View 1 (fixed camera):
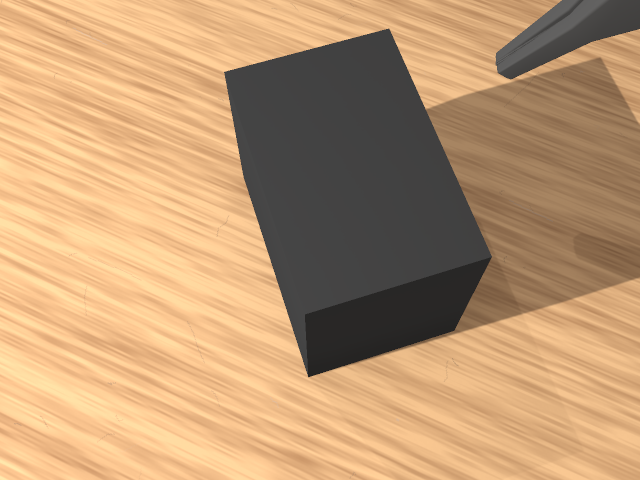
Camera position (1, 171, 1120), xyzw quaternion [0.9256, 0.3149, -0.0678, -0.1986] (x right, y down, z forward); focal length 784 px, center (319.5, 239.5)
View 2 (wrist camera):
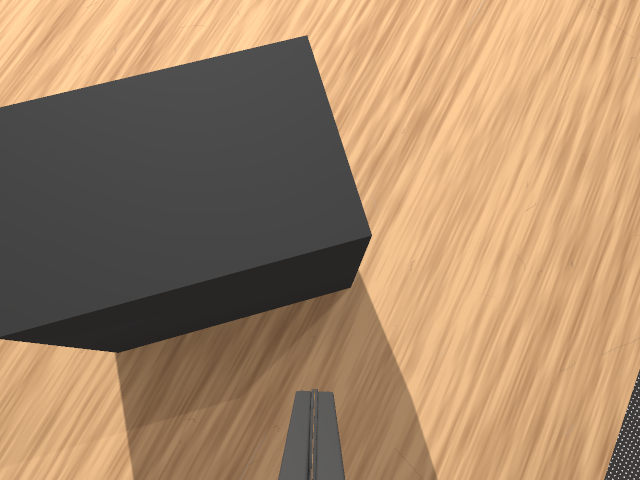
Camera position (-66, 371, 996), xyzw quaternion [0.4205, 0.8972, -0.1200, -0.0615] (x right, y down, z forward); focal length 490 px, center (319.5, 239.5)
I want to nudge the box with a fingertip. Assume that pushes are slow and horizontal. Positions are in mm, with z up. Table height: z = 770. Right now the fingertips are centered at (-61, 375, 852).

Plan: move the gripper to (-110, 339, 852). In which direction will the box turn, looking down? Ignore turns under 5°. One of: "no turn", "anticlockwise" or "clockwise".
anticlockwise

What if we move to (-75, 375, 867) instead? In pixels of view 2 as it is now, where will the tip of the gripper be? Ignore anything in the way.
(349, 358)

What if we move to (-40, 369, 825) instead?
(259, 436)

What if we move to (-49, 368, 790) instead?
(283, 404)

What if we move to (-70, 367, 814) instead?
(314, 358)

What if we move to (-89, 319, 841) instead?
(241, 216)

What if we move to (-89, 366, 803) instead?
(344, 320)

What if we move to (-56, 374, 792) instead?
(305, 399)

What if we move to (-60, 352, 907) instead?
(214, 332)
